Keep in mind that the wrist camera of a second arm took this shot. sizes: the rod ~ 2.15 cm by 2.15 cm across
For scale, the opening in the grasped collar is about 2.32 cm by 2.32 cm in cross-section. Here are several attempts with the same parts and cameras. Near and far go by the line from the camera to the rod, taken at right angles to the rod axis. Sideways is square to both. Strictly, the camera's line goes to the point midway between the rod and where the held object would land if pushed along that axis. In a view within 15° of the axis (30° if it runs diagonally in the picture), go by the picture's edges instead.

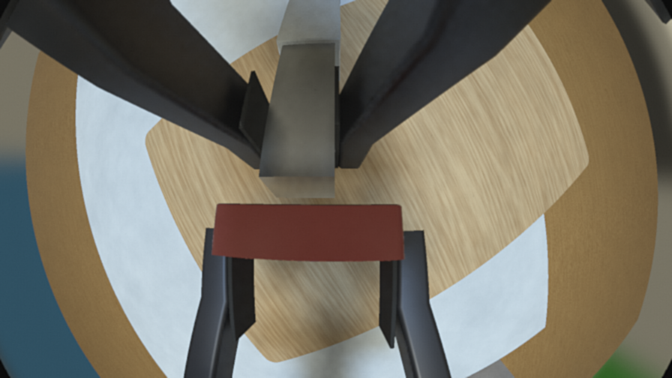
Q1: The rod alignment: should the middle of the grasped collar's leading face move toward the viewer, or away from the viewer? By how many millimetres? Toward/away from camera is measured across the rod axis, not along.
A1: away, 4.0 mm
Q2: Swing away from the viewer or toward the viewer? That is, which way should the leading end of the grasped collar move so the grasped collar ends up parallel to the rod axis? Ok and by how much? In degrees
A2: 0 deg
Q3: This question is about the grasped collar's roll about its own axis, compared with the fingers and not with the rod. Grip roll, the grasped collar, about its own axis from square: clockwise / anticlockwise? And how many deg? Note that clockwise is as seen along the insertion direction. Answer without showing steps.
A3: 0 deg
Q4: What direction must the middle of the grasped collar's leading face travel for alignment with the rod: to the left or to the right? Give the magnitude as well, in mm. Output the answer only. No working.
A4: left, 4.0 mm

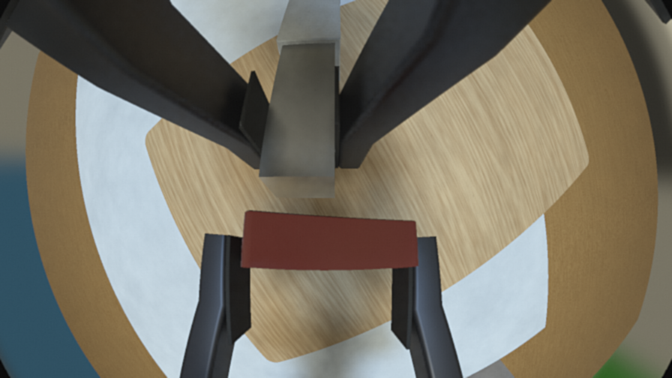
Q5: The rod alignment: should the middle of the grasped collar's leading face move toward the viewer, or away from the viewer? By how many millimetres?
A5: away, 1.4 mm
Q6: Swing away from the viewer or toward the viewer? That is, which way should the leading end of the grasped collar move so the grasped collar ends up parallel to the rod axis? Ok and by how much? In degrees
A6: 0 deg
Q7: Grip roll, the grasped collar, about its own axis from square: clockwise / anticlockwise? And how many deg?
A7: clockwise, 17 deg
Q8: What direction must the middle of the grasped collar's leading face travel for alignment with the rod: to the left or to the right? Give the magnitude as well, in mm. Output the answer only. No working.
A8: left, 6.0 mm

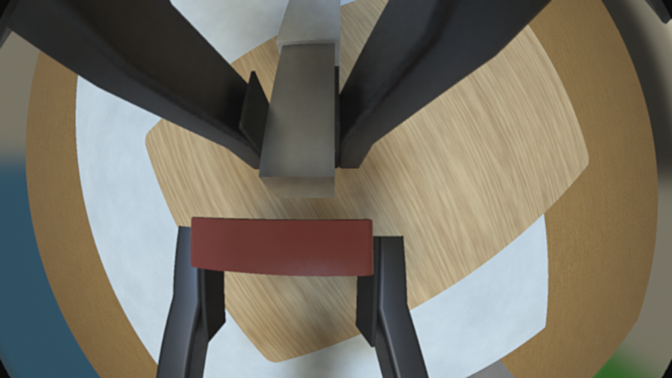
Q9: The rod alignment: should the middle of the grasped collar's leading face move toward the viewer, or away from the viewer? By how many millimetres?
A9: away, 3.4 mm
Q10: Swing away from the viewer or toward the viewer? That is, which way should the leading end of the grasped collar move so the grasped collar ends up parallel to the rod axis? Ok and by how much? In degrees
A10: away, 7 deg
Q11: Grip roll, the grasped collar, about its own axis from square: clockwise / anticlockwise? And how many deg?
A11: anticlockwise, 9 deg
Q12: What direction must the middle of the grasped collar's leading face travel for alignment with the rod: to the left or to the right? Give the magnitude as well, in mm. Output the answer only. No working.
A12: right, 2.8 mm

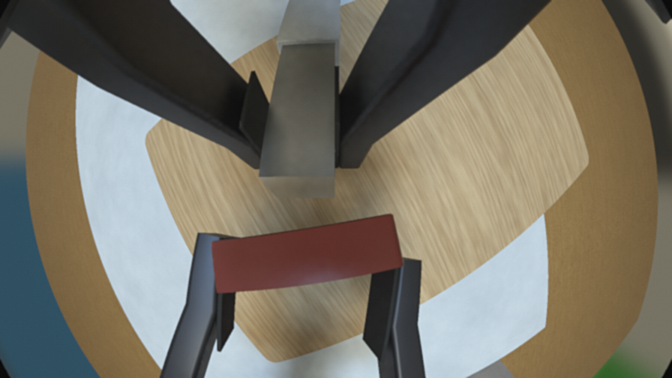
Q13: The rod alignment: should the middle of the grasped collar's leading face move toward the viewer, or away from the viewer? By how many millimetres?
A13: away, 2.6 mm
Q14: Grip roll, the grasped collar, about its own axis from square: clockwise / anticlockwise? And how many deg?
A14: anticlockwise, 11 deg
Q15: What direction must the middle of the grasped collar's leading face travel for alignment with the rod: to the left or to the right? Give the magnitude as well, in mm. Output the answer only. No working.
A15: left, 2.6 mm

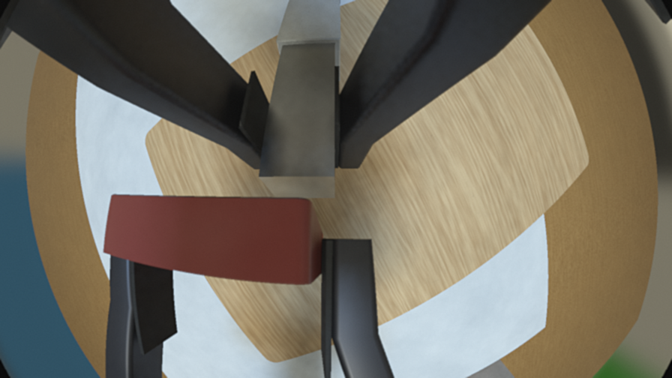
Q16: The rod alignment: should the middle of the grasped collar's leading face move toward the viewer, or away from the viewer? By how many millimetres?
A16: away, 15.4 mm
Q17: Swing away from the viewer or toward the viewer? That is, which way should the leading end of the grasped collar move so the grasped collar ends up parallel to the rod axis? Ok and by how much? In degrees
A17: 0 deg
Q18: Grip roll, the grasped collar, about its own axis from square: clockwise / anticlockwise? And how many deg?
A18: anticlockwise, 5 deg
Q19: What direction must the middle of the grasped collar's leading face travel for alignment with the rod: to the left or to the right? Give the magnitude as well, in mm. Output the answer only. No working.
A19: right, 18.3 mm

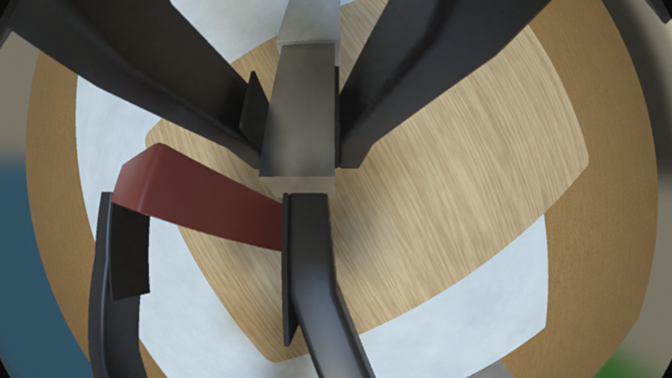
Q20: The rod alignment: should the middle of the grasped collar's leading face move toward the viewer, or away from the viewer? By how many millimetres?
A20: away, 6.6 mm
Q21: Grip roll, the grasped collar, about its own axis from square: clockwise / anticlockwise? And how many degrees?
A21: anticlockwise, 28 deg
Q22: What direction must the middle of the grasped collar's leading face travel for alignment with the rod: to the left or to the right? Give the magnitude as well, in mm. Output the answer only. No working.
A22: right, 29.9 mm

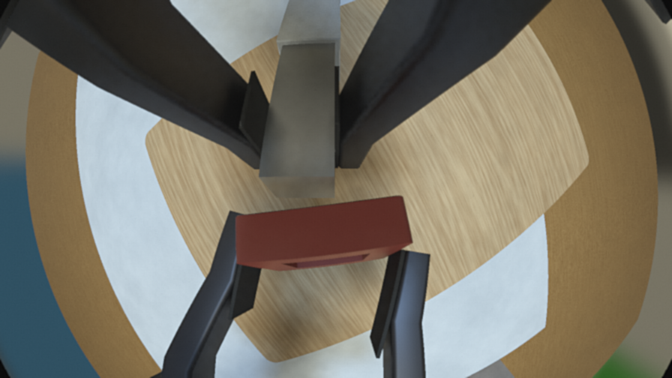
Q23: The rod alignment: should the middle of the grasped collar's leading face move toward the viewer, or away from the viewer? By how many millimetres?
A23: toward, 1.4 mm
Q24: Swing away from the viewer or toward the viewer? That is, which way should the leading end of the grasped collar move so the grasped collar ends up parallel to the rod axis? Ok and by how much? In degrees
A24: toward, 5 deg
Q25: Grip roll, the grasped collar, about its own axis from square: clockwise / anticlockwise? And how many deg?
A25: anticlockwise, 1 deg
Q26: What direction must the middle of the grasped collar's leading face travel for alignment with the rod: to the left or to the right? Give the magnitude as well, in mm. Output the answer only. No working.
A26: left, 7.5 mm

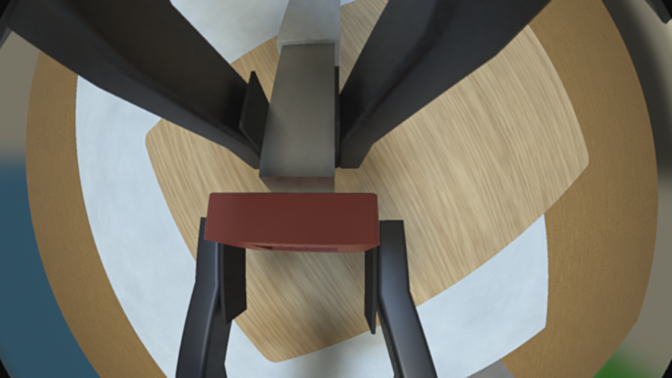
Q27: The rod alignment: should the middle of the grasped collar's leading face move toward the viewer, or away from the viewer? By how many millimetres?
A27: 0.0 mm
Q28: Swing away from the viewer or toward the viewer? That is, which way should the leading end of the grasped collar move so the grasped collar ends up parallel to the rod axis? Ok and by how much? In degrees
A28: 0 deg
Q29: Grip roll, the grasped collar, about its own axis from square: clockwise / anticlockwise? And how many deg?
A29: 0 deg
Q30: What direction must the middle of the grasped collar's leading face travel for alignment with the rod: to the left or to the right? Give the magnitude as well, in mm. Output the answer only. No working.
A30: 0.0 mm
